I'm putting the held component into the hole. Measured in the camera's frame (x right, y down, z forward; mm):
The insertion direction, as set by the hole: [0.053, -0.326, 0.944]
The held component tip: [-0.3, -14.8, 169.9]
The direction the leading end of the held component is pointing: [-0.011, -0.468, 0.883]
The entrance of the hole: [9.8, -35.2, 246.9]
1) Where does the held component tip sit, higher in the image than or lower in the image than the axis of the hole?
Higher
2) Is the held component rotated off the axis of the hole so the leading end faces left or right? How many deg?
3.6° left
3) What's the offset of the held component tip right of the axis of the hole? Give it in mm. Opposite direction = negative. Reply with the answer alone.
-5.9
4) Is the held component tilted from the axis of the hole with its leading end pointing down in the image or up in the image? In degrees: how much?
8.9° up
